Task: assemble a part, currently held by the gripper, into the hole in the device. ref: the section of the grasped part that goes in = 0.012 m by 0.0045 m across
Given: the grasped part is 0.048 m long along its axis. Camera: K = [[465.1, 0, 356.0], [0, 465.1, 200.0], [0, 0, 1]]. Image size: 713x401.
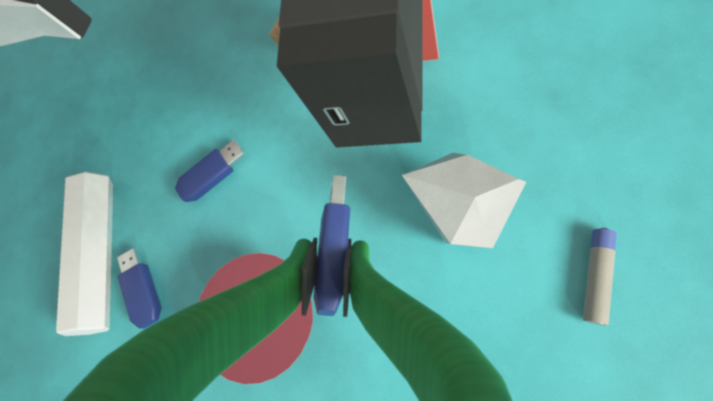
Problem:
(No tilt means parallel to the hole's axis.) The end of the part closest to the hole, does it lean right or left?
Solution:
It leans right.

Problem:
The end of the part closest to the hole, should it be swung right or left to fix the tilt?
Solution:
It should be swung left.

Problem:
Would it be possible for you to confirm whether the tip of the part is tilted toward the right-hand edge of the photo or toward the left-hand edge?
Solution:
It is tilted toward the right-hand edge.

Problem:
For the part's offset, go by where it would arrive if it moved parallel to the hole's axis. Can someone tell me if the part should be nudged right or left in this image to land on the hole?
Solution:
It should be nudged left.

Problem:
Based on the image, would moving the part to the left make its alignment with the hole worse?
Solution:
No

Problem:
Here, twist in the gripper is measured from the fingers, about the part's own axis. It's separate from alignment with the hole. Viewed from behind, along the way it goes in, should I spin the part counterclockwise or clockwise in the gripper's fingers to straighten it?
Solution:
counterclockwise

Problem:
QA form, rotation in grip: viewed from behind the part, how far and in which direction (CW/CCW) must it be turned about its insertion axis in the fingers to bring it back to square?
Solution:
9° CCW

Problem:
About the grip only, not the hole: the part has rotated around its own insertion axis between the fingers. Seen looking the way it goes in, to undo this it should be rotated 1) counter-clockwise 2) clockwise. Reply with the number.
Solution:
1

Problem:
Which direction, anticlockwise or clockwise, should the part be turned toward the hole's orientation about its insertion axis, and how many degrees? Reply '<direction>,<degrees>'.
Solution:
anticlockwise,23

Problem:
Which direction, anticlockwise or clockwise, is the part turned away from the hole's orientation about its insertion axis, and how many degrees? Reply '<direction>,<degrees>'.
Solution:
clockwise,23

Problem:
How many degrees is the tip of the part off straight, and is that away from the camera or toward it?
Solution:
7°, away from the camera

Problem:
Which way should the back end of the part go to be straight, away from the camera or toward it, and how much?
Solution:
Away from the camera, 7 degrees.

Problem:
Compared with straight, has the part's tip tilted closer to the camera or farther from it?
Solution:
Farther from the camera.
